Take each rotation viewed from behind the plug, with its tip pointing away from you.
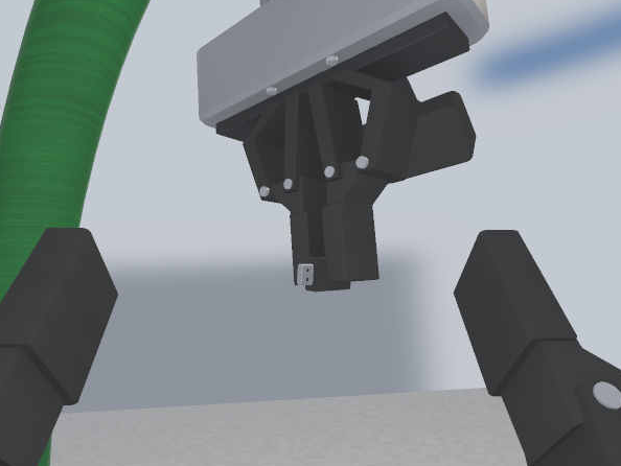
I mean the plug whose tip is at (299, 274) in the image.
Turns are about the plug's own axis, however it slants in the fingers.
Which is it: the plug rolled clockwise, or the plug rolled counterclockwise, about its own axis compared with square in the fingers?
Counterclockwise
